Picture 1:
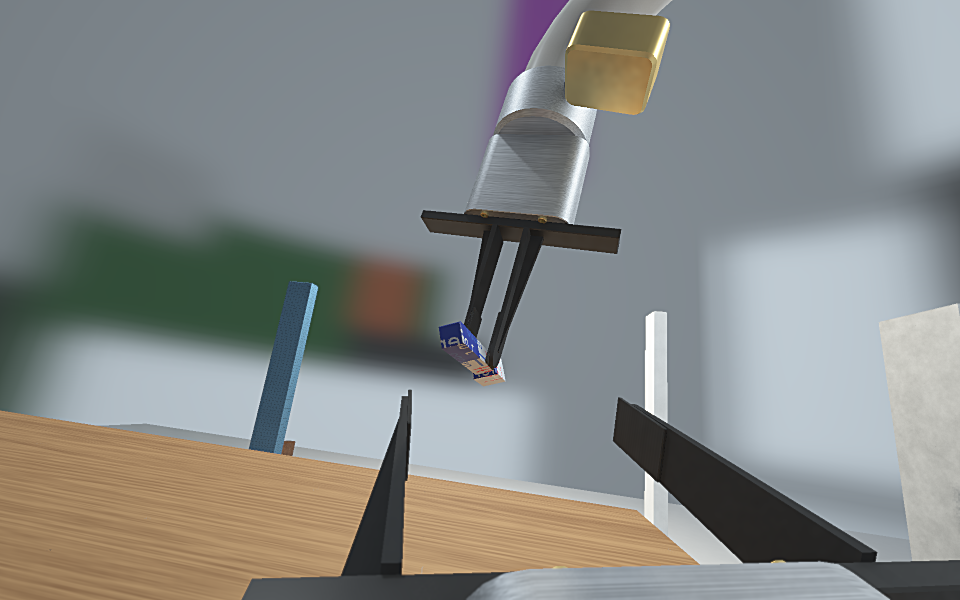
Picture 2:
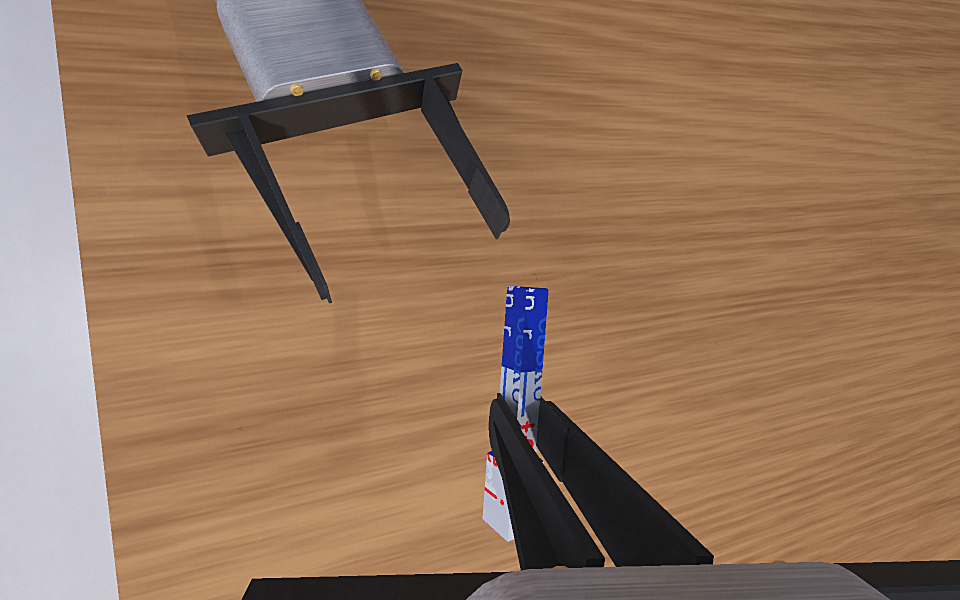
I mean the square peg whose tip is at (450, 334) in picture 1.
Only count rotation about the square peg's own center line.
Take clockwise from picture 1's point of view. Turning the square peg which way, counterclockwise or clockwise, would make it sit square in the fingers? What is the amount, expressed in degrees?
26 degrees clockwise
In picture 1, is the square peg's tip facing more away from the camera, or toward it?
Toward
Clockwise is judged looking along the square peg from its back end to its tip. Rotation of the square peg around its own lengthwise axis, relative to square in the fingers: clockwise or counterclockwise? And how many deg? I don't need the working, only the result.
26 degrees clockwise
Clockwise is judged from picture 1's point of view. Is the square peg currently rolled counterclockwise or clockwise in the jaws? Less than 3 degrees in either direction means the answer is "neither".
Counterclockwise
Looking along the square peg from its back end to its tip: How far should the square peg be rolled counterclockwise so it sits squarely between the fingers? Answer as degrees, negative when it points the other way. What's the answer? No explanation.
26
